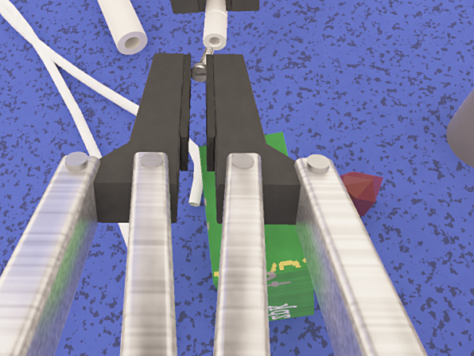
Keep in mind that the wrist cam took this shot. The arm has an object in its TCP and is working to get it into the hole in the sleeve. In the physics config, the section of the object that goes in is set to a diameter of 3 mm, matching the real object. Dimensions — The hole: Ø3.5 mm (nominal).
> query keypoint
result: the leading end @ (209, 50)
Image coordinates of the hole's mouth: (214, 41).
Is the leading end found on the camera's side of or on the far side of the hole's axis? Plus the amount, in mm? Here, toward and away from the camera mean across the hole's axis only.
Far side, 1.3 mm
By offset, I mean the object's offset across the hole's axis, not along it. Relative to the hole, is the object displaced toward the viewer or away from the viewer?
Away from the viewer
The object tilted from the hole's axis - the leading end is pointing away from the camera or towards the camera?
Away
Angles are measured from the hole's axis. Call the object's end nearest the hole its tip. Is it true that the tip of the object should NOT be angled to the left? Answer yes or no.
no
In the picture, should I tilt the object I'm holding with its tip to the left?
Yes
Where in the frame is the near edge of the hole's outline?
(214, 38)
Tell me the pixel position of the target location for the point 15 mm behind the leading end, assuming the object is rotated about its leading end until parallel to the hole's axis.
(206, 85)
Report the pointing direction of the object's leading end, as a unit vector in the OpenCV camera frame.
[0.19, -0.48, 0.86]
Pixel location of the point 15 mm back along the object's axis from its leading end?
(200, 72)
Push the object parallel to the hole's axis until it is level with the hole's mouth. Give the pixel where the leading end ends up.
(209, 44)
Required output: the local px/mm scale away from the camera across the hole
2.3
